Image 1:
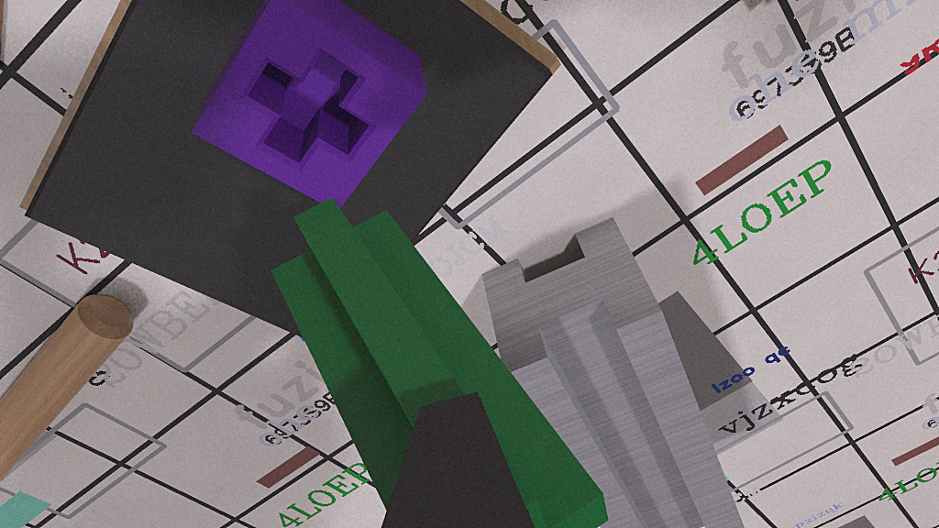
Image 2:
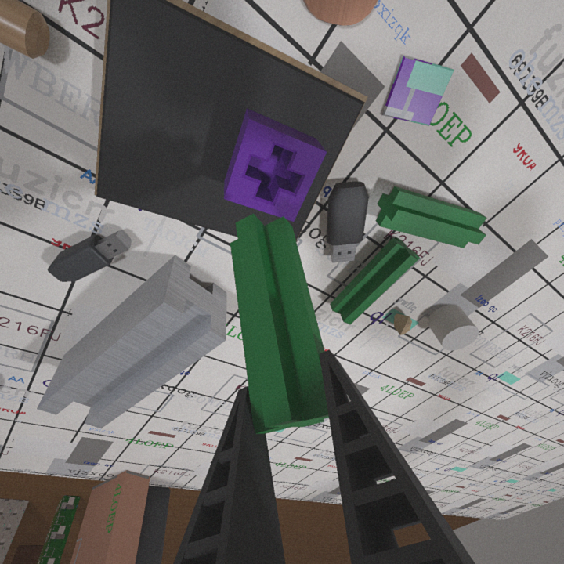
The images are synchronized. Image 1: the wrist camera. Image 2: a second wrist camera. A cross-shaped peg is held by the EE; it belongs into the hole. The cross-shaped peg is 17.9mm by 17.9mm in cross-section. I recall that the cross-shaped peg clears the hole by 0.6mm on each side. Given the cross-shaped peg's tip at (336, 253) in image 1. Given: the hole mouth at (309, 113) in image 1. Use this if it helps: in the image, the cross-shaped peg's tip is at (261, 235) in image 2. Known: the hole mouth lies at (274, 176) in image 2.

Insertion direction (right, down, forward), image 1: [-0.12, -0.59, 0.80]
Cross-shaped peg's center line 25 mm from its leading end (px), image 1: (408, 370)
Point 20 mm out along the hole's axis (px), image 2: (281, 200)
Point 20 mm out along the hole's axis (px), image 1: (301, 172)
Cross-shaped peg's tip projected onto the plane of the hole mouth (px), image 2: (254, 194)
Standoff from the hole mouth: 28.8 mm

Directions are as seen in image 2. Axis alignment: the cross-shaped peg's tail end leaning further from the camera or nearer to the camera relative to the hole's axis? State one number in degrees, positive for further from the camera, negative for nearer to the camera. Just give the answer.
21

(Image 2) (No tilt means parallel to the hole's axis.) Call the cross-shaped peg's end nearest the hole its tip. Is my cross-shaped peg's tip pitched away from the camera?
No.
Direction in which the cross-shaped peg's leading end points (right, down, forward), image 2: [-0.18, -0.85, 0.49]
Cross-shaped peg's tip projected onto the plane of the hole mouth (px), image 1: (341, 157)

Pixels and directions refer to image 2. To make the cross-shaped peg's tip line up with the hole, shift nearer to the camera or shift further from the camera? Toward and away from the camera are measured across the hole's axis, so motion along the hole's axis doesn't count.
Nearer

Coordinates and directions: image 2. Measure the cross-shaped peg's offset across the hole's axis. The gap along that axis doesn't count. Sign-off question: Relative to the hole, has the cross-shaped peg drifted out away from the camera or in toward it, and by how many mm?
Out away from the camera, 5.1 mm
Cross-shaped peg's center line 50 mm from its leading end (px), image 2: (296, 417)
